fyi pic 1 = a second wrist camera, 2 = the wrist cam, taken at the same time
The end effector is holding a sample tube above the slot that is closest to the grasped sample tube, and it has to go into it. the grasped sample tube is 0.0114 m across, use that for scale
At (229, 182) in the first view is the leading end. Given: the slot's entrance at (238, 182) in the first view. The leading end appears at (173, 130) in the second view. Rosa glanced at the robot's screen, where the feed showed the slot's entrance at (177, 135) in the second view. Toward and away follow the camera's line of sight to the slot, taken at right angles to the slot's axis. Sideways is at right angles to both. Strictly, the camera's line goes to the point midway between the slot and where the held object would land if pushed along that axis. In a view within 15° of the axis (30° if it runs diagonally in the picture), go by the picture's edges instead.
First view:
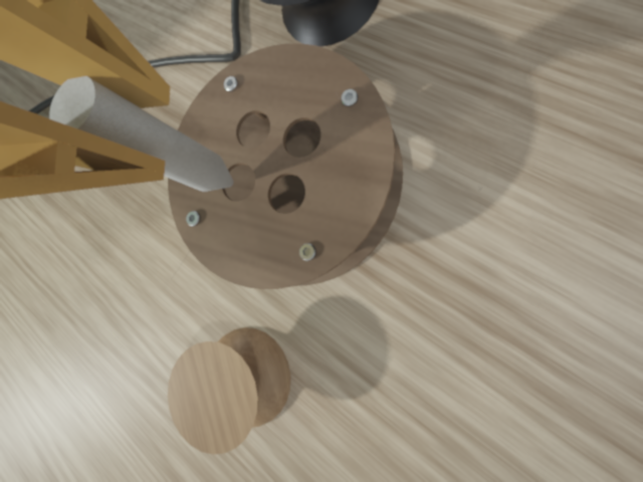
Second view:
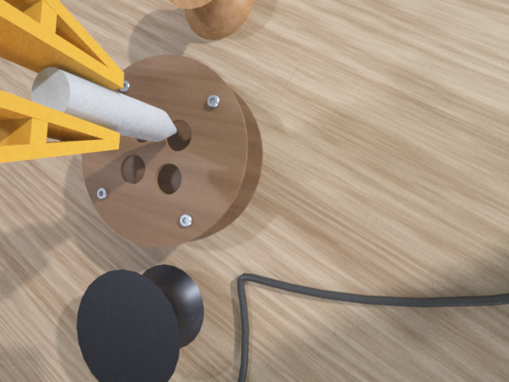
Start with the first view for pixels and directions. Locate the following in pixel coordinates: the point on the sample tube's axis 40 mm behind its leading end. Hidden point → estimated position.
(109, 123)
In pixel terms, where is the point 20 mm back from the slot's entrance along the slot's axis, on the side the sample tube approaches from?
(195, 163)
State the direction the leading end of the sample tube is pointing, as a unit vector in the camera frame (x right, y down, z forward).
[0.32, 0.16, 0.93]
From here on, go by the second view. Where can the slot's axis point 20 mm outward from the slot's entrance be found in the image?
(143, 122)
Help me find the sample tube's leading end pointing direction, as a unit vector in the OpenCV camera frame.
[0.29, -0.04, 0.96]
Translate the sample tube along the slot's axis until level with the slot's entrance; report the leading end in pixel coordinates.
(178, 132)
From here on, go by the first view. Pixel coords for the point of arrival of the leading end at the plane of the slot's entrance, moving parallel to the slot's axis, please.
(236, 185)
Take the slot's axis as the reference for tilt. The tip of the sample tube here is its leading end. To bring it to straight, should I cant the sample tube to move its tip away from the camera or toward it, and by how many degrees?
Tip away from the camera, 2°
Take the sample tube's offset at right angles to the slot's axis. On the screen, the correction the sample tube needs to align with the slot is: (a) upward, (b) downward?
(a) upward
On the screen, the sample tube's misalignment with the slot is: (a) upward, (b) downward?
(b) downward
